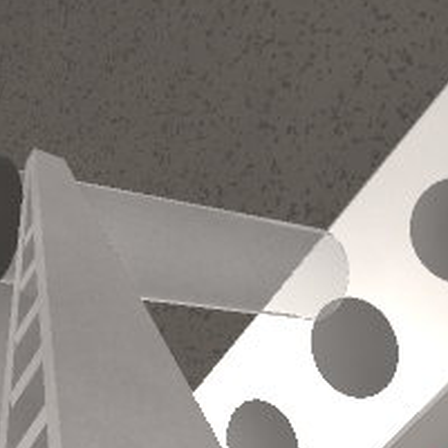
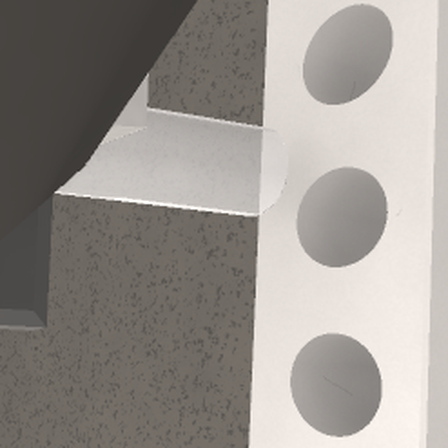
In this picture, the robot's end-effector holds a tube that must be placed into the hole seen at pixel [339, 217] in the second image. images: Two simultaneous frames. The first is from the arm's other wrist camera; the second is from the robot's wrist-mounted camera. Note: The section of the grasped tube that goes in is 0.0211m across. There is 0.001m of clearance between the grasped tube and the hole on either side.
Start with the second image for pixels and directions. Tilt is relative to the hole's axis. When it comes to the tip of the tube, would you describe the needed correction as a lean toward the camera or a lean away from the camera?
Away
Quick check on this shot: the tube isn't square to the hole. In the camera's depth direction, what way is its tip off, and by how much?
Toward the camera, 9.9°
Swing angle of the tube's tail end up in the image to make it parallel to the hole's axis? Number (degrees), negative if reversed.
3.8
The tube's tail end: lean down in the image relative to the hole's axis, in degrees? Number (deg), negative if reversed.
3.8
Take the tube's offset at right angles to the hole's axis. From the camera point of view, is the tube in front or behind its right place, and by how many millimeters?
Behind, 15.9 mm
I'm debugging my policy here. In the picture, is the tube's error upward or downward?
Upward
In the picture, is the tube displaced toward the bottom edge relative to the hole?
No
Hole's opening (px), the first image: [352, 347]
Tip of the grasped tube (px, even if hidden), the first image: [315, 274]
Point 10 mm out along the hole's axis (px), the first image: [327, 350]
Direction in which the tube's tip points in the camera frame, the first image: [0.85, 0.19, 0.49]
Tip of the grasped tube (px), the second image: [260, 172]
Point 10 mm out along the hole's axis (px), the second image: [310, 211]
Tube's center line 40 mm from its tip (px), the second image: [110, 151]
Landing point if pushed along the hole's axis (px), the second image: [292, 179]
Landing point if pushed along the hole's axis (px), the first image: [342, 273]
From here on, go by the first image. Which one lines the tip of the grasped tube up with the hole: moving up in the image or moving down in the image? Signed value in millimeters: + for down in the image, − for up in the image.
17.1
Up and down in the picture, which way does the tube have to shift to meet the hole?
Down
